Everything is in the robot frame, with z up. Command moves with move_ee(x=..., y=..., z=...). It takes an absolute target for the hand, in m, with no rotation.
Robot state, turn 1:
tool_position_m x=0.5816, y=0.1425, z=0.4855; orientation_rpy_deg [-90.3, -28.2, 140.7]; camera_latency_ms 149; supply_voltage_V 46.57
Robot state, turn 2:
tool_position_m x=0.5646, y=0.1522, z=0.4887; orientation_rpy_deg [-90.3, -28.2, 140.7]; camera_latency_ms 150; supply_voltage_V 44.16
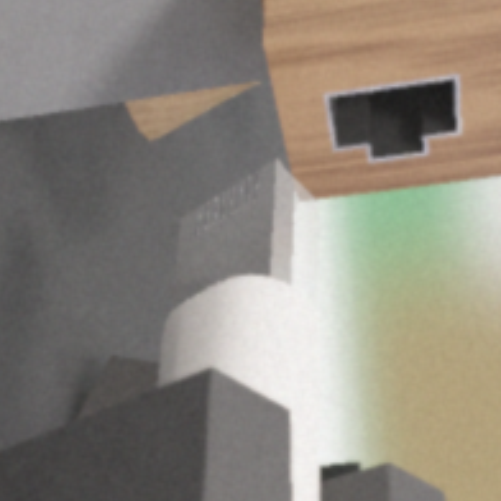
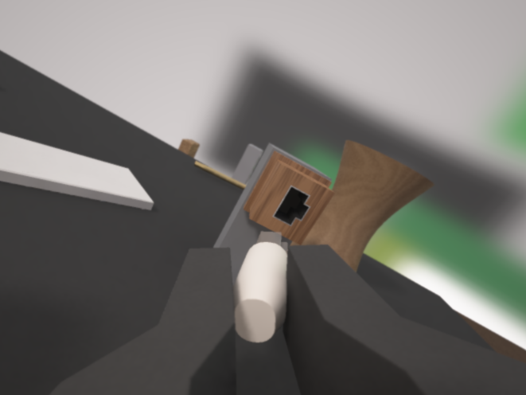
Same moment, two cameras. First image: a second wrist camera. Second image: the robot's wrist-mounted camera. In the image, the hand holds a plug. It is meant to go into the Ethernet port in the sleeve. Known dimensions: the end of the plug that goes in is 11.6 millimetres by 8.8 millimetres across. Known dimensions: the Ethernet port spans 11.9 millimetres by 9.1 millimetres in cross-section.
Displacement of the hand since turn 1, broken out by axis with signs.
x=-0.0170, y=0.0097, z=0.0032

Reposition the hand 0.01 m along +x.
move_ee(x=0.5746, y=0.1522, z=0.4887)

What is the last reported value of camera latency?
150 ms
